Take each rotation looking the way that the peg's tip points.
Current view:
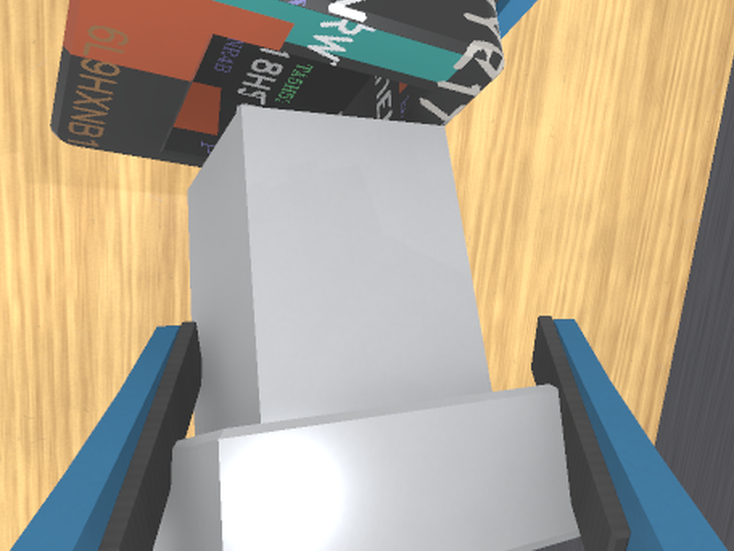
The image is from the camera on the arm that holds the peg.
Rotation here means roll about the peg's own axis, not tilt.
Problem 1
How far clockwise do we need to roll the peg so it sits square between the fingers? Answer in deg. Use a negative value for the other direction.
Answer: -26
